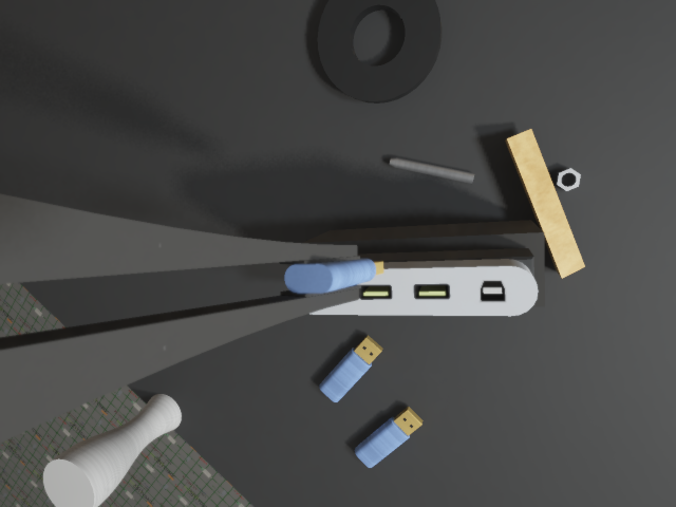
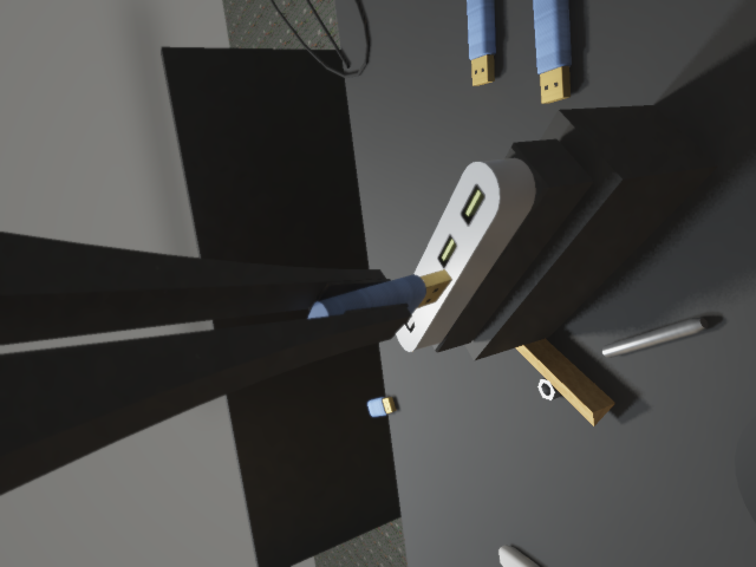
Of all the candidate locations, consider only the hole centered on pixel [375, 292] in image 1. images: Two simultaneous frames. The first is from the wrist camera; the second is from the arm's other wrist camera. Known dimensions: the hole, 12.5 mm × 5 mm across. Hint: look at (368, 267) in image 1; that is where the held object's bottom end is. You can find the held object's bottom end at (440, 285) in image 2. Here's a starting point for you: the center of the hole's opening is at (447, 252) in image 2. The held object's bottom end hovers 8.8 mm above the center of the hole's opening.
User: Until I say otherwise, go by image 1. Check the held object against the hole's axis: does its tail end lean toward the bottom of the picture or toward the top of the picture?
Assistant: Up

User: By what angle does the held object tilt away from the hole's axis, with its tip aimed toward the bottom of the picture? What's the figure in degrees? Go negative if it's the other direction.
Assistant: 8

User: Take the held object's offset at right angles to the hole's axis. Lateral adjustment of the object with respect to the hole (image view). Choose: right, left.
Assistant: Right

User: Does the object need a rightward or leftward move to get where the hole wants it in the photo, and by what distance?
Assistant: Rightward, 1 mm

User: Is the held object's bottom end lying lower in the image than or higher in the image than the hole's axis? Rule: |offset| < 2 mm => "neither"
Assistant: Higher

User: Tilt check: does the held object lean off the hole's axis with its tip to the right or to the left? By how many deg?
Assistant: 9° right
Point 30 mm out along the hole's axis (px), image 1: (355, 316)
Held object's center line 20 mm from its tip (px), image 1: (346, 271)
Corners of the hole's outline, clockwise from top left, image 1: (359, 286), (390, 285), (391, 298), (360, 298)
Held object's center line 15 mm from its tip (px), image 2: (405, 297)
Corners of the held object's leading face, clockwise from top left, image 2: (445, 268), (453, 279), (436, 302), (428, 292)
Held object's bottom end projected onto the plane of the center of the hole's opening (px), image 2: (463, 280)
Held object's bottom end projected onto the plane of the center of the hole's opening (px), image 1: (373, 262)
